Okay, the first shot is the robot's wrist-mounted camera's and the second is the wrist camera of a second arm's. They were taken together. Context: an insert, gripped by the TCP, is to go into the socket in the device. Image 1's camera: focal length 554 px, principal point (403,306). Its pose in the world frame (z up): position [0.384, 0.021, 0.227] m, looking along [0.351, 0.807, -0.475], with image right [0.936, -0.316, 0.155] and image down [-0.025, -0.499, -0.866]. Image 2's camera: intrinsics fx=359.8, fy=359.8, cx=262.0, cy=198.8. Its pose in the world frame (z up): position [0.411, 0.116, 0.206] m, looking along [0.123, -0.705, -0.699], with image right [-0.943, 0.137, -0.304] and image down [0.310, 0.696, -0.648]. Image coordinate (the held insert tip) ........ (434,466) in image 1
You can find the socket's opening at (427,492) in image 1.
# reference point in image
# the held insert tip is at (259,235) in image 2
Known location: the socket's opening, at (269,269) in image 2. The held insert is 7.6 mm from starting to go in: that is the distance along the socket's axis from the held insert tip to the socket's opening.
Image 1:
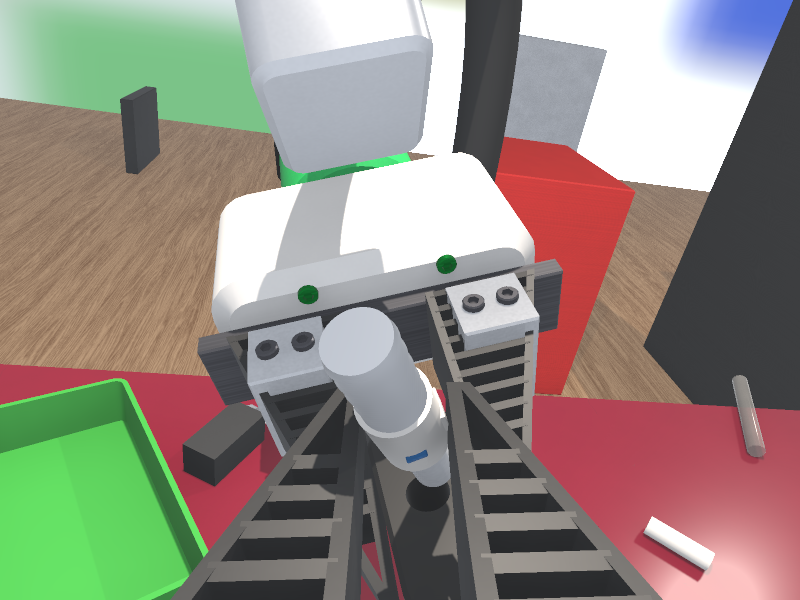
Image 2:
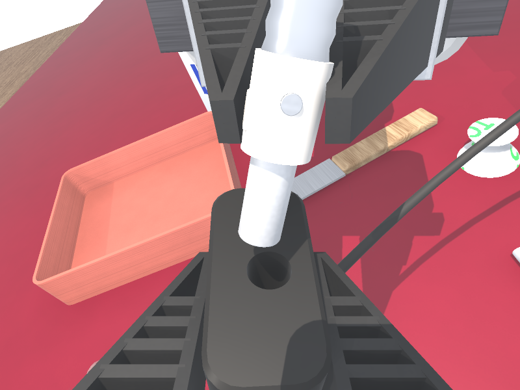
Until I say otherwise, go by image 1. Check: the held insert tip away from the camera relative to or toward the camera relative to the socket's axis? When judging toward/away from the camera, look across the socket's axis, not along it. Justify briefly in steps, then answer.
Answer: Image 1: leading end at (434,466), socket at (427,492)
Image 2: leading end at (259,235), socket at (269,269)
Let g be the gap along the axis, d the offset away from image 1's camera, and s the offset to the right in image 1
s ≈ 1.8 mm
In image 1 it looks 3.7 mm out along the axis: 0.61 g + 0.8 d - 0.01 s = 3.7
In image 2 it looks 5.3 mm out along the axis: 0.56 g - 0.83 d + 0.03 s = 5.3
Solving: g = 7.6 mm, d = -1.2 mm
=> toward

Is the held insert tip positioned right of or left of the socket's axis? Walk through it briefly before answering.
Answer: Leading end at (434,466), socket at (427,492)
Gap along the axis ≈ 7.6 mm
Pushed straight in, it lands at (439,495)
Its miss has a component of 10.6 px right
Scale that way ≈ 5.79 px/mm
Offset = 10.6 / 5.79 = 1.8 mm
=> right

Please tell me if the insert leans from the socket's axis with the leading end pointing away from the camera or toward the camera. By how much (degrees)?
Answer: away, 20°
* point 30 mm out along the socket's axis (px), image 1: (402,360)
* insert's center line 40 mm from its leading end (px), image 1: (361,348)
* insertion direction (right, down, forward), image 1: [0.15, 0.81, 0.56]
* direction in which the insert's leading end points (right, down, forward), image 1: [0.24, 0.54, 0.80]
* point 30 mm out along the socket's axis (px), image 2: (274,117)
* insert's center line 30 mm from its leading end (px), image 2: (299,31)
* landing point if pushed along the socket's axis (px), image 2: (259,263)

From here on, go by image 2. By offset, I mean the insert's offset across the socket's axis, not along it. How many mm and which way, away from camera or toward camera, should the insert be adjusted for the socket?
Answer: 1.2 mm toward the camera.

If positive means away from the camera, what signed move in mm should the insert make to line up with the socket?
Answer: -1.2 mm
